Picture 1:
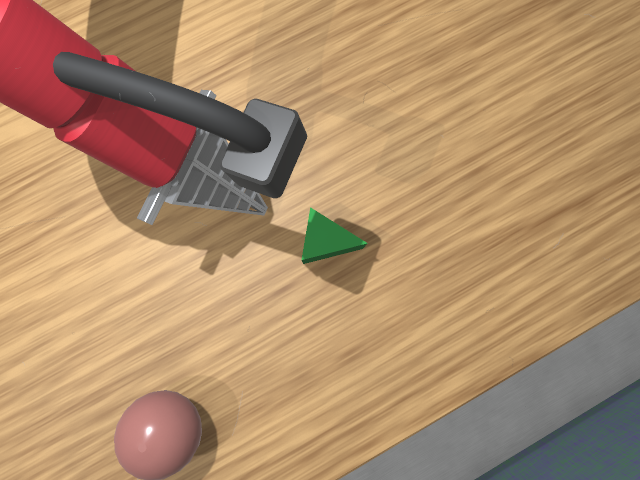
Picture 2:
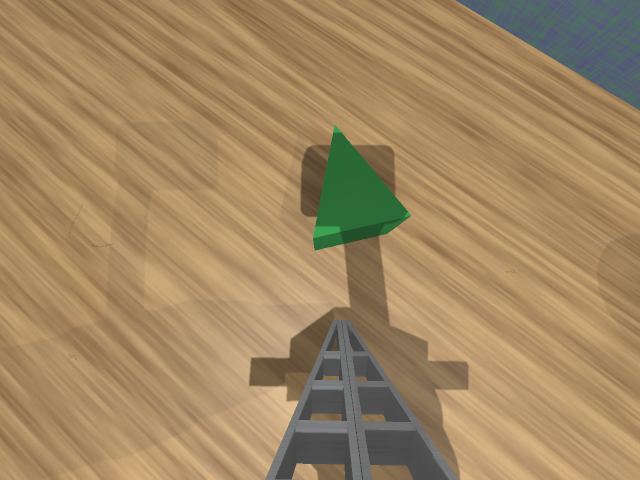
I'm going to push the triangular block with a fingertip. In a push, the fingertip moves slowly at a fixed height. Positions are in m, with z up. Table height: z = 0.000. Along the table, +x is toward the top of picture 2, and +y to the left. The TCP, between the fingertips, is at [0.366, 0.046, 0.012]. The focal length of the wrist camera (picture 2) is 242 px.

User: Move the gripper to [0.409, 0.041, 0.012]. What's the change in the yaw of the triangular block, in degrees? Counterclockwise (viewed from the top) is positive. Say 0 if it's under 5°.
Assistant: 0
